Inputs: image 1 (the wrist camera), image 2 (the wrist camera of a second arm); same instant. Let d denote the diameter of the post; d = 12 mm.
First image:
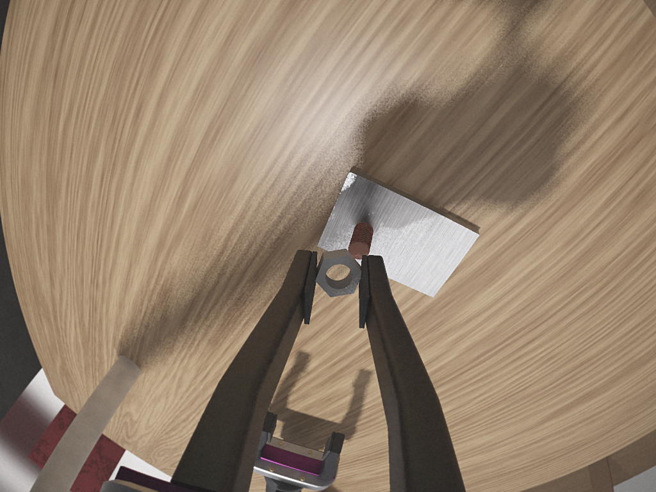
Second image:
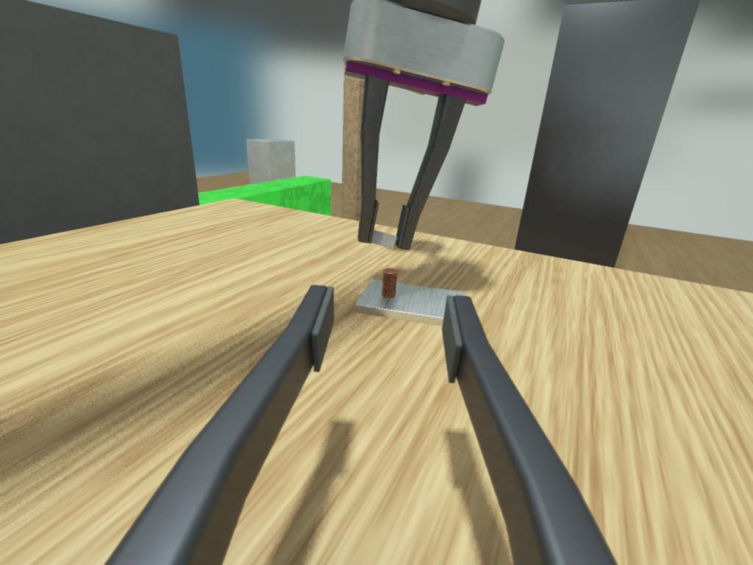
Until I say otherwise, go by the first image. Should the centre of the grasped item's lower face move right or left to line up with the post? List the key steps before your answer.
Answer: Leading end at x=337, y=268, post at x=358, y=251
Gap along the axis ≈ 20.4 mm
Pushed straight on, it lands at x=344, y=246
Its miss has a component of 14.4 px left
Scale that way ≈ 1.87 px/mm
Offset = 14.4 / 1.87 = 7.7 mm
=> Right
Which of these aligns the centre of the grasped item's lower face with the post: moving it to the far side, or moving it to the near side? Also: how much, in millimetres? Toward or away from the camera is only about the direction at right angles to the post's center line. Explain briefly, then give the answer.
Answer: The first image: leading end at x=337, y=268, post at x=358, y=251
The second image: leading end at x=382, y=245, post at x=390, y=270
Let g be the gap along the axis, d the offset away from the first image's camera, and s the offset to the right in the first image
s ≈ -7.7 mm
In the first image it looks 10.8 mm out along the axis: 0.56 g + 0.83 d + 0.03 s = 10.8
In the second image it looks 19.1 mm out along the axis: 0.93 g - 0.36 d = 19.1
Solving: g = 20.4 mm, d = -0.4 mm
=> Far side, 0.4 mm
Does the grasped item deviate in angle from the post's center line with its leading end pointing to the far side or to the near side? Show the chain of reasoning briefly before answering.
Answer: Leading end at x=337, y=268
10 mm back along its center line: x=339, y=276
If it were straight, that would be at x=333, y=281
The difference has a component of 4.9 px to the near side
At about 1.68 px/mm, that's 4.9 / 1.68 = 2.9 mm
Its tail end leans asin(2.9 / 10) = 17° that way, so its leading end points to the far side
=> Far side
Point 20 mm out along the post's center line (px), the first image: x=352, y=273
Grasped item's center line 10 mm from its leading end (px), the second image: x=385, y=233
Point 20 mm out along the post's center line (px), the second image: x=392, y=247
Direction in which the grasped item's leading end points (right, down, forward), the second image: [-0.26, 0.96, 0.11]
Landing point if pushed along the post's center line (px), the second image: x=380, y=269
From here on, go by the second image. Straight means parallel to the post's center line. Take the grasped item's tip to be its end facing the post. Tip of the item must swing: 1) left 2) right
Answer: 2
